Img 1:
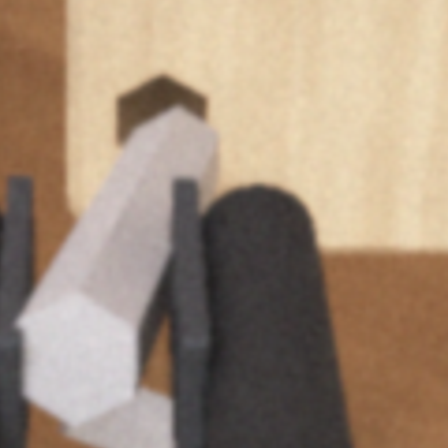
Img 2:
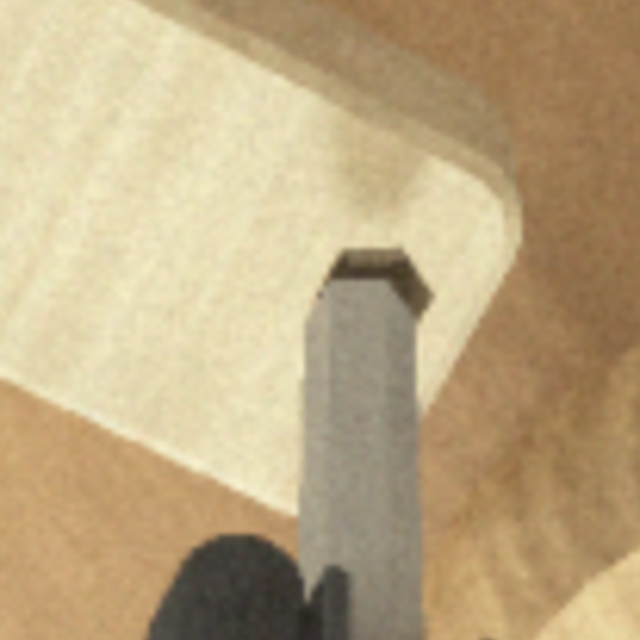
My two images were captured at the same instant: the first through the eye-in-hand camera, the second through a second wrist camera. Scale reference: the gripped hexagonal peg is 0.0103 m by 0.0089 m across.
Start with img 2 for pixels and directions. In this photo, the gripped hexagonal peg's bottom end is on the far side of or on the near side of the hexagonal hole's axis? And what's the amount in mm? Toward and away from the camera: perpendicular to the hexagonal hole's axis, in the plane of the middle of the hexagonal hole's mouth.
1 mm to the near side

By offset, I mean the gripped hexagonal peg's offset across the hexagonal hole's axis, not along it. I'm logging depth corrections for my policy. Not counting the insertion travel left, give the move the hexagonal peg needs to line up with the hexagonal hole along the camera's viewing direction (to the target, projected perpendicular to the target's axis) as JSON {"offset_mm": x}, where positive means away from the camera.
{"offset_mm": 1}

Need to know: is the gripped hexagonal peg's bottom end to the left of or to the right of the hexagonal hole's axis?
Left

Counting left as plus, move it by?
-1 mm

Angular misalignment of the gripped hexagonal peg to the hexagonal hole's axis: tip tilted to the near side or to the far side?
Near side

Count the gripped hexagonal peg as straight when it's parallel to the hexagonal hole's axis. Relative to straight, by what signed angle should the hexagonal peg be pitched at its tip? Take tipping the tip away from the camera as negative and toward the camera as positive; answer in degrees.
-15°

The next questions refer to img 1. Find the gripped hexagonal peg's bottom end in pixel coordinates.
[177, 154]

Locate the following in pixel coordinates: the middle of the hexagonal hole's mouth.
[162, 121]

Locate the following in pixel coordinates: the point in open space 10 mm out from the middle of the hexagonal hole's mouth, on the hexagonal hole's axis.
[164, 161]

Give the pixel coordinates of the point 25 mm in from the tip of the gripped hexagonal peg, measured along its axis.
[151, 208]

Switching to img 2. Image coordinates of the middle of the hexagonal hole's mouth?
[374, 298]

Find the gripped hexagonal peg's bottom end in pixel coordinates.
[360, 320]

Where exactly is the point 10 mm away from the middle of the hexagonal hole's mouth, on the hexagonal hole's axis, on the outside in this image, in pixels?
[373, 333]

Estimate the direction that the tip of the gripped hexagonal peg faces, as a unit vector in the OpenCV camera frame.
[-0.02, -0.64, 0.76]

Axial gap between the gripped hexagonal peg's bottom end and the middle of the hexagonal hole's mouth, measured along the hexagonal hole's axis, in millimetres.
8 mm

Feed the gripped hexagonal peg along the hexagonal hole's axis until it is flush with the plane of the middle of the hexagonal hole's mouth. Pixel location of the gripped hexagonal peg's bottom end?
[360, 291]

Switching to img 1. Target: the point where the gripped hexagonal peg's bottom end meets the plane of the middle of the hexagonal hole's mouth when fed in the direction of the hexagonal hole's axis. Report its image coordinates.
[175, 122]
